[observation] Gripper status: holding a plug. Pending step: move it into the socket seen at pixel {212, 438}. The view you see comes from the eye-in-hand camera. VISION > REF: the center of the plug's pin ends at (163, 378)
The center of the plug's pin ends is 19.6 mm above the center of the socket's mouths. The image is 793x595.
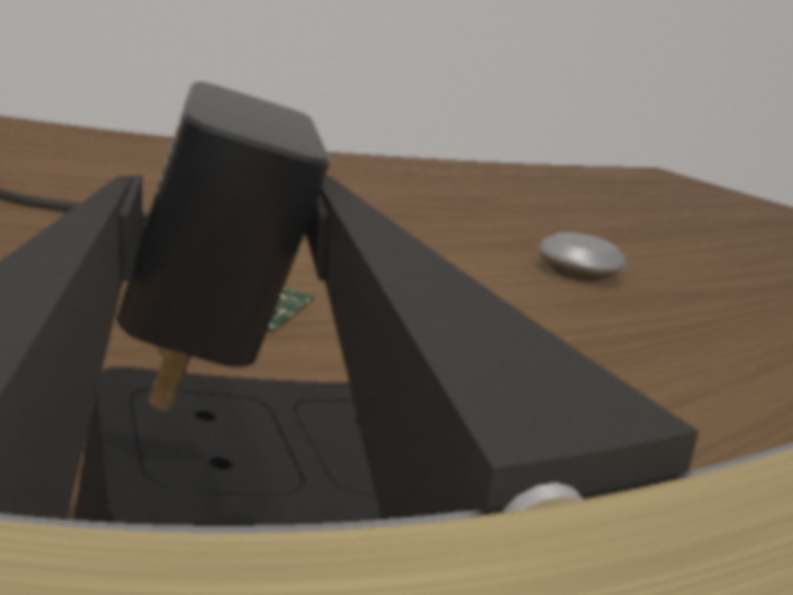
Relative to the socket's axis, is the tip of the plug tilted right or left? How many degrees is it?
left, 7 degrees

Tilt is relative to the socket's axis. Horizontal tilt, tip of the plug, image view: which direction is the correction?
Right

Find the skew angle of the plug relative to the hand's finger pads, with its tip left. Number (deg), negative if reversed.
18

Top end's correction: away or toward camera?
away

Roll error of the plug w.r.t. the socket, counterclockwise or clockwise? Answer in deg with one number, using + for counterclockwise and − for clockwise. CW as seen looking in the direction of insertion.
-10

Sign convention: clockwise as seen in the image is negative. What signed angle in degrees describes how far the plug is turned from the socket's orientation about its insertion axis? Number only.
-10

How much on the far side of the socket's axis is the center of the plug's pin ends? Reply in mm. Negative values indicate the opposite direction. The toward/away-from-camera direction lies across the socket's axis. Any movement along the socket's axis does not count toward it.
-14.2

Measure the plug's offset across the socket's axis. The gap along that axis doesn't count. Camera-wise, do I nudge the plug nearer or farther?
farther

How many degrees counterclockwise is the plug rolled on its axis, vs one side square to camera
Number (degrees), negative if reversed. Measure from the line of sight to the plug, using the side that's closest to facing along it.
5
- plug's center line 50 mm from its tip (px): (249, 134)
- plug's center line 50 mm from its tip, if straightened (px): (214, 122)
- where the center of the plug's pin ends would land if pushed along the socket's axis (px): (147, 462)
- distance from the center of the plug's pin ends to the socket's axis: 18.3 mm
